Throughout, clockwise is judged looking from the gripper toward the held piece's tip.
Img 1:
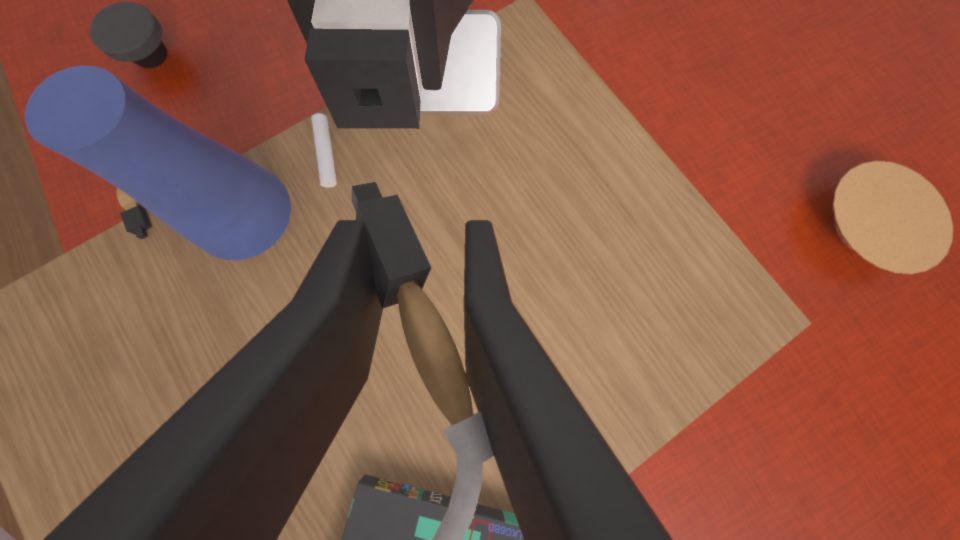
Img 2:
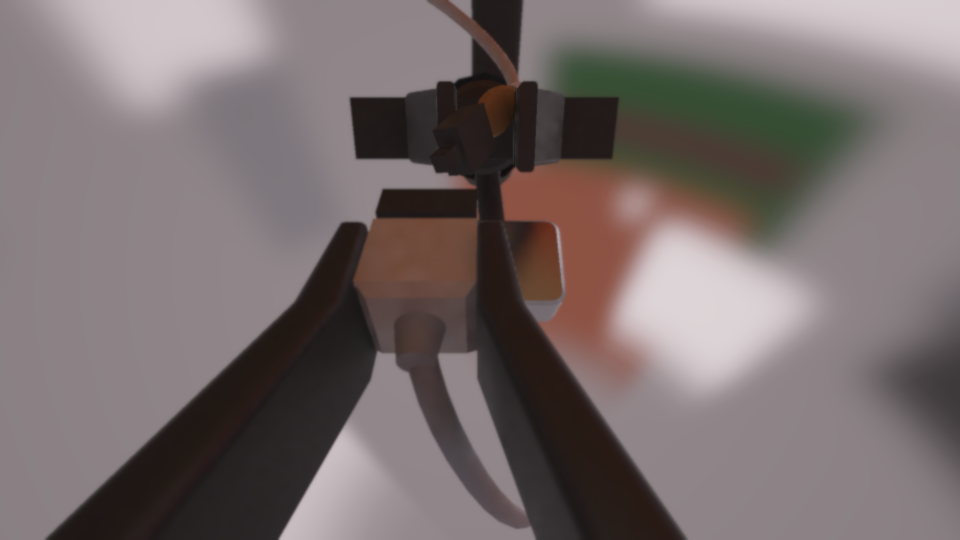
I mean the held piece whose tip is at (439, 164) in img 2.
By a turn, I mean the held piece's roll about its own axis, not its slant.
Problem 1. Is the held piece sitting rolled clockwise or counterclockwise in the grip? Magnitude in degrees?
clockwise, 18°
